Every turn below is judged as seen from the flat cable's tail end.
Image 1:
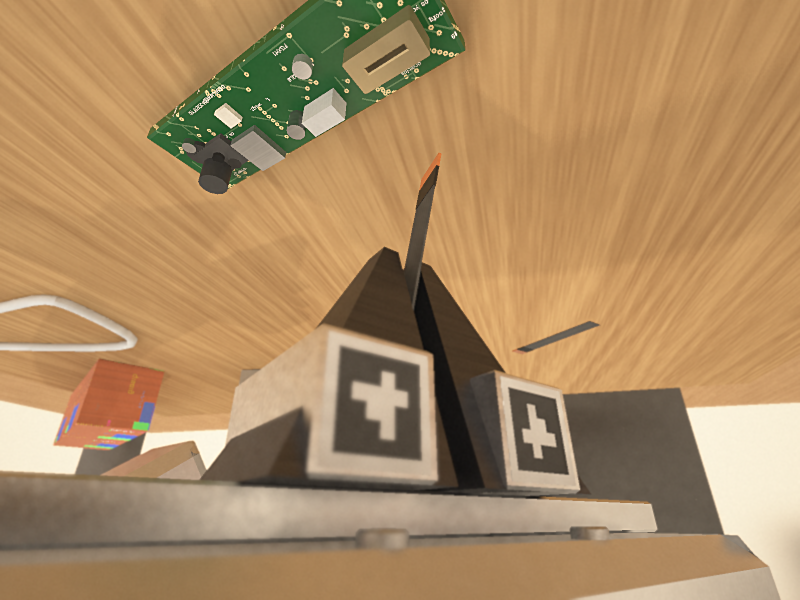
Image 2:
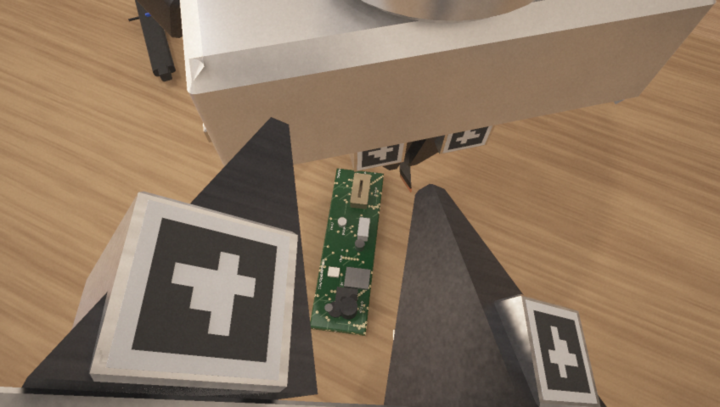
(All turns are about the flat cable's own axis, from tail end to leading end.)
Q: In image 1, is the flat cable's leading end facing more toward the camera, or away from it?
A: Away
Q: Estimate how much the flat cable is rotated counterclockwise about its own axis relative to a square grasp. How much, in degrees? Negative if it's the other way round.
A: +14.5
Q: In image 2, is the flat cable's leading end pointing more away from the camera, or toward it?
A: Away
